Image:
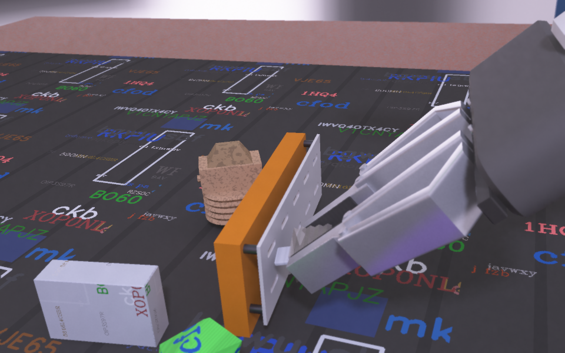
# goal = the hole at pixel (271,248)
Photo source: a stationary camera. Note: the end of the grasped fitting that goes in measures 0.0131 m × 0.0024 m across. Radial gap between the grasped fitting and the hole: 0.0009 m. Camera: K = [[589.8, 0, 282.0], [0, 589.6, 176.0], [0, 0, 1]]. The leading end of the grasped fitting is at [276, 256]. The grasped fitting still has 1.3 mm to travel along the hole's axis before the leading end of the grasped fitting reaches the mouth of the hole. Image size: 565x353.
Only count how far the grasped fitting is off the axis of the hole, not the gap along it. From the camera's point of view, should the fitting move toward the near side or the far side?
Toward the near side.

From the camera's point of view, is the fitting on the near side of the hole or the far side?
The far side.

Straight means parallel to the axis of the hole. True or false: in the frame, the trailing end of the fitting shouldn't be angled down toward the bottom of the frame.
False

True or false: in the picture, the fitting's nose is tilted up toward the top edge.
False

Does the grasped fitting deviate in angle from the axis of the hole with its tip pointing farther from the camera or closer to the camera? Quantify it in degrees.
2 degrees farther

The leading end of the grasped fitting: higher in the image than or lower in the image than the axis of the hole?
lower

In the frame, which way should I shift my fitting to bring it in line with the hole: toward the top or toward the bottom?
top
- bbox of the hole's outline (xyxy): [267, 238, 275, 257]
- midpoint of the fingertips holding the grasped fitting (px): [308, 255]
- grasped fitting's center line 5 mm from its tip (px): [285, 255]
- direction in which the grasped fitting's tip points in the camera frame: [-0.96, 0.14, 0.25]
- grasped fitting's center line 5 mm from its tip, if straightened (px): [285, 257]
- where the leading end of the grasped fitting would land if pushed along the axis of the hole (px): [274, 256]
